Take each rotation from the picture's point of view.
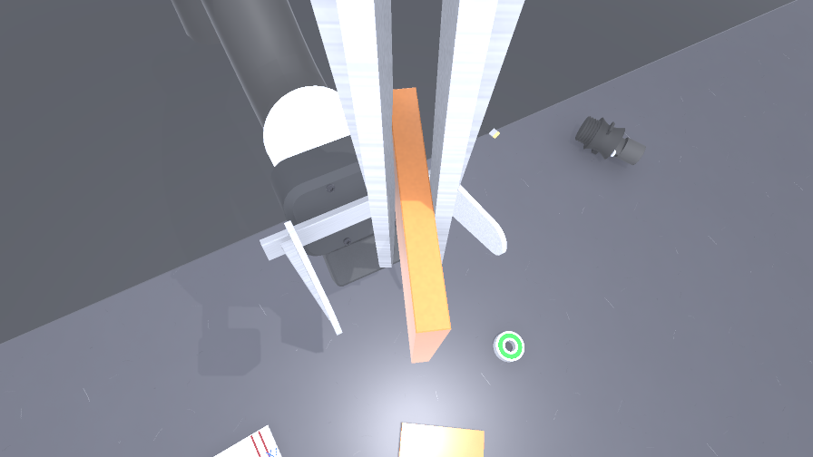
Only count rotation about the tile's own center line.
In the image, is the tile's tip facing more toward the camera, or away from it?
Away
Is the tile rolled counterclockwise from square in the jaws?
Yes
